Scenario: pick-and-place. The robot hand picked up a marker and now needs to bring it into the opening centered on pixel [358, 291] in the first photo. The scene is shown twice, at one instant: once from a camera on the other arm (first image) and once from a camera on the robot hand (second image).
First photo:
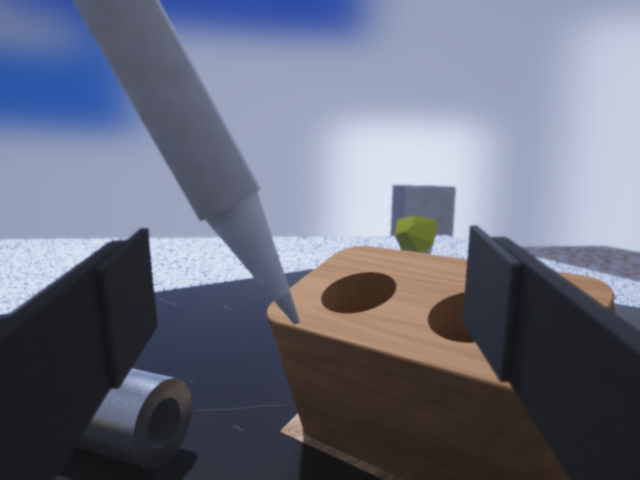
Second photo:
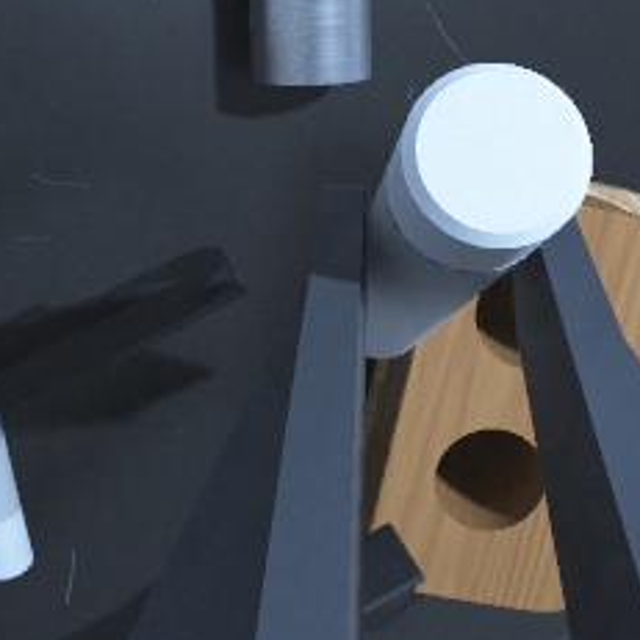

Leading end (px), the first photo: (296, 322)
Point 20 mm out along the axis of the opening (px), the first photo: (343, 226)
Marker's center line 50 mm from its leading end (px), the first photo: (182, 118)
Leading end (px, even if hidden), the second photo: (365, 331)
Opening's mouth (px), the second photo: (532, 314)
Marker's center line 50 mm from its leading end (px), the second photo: (392, 294)
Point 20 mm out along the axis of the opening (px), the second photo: (550, 336)
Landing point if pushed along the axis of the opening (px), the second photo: (363, 318)
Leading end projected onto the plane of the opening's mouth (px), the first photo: (309, 364)
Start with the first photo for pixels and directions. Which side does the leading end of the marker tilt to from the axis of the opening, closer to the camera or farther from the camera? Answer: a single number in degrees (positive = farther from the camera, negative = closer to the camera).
-12
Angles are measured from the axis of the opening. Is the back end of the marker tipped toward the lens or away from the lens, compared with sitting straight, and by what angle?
Away from the lens, 12°
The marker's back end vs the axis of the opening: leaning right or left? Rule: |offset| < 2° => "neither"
Left
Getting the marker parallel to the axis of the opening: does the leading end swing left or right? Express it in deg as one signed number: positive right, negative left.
-13
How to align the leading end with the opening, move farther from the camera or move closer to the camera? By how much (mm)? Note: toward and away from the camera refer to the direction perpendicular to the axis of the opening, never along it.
Farther, 26 mm
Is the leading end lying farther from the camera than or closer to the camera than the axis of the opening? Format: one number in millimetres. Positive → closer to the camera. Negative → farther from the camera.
26
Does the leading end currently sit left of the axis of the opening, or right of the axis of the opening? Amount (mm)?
Left, 17 mm
